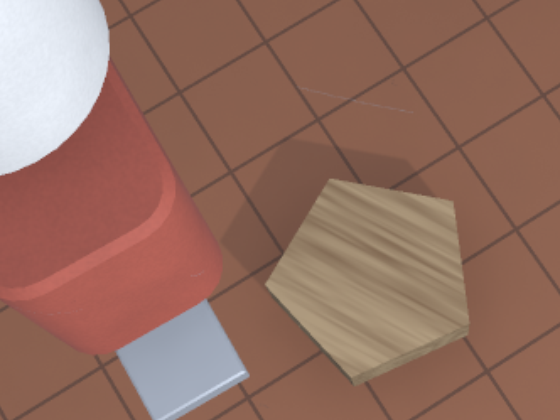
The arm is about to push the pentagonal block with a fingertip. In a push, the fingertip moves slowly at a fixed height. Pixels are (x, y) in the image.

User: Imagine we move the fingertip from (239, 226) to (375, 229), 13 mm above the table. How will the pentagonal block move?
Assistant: It slides, and turns clockwise by about 30° (seen from above).
